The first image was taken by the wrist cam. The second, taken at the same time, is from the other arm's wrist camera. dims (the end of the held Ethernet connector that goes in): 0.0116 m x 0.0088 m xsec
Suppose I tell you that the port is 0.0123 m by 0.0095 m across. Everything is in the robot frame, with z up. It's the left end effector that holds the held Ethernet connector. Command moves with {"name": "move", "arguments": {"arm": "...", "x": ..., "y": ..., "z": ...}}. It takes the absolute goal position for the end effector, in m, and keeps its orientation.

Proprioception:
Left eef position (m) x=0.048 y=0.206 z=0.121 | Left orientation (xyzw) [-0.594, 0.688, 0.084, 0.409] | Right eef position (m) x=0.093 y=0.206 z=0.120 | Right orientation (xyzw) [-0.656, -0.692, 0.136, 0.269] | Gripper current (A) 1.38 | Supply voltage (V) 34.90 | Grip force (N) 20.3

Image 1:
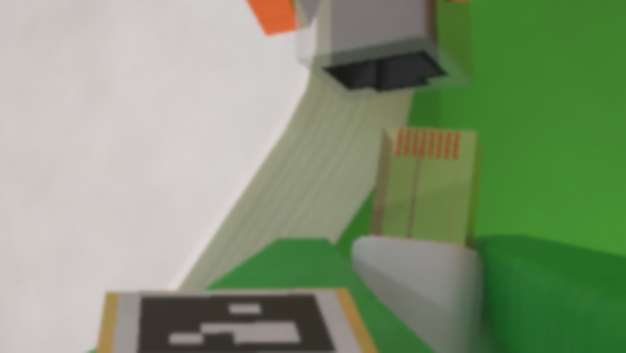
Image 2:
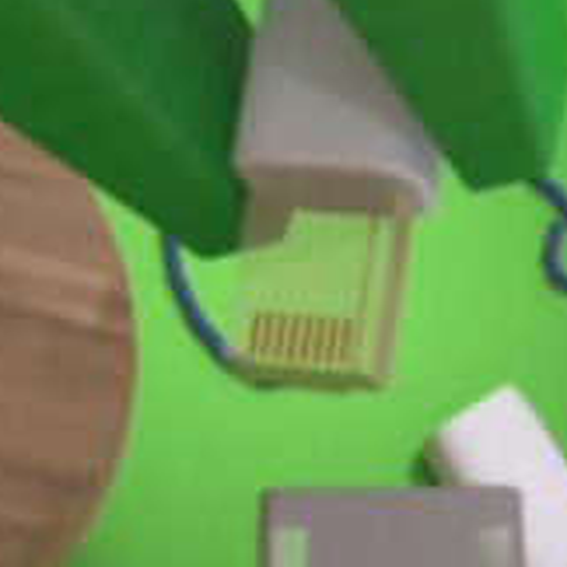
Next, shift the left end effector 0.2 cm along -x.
{"name": "move", "arguments": {"arm": "left", "x": 0.046, "y": 0.206, "z": 0.121}}
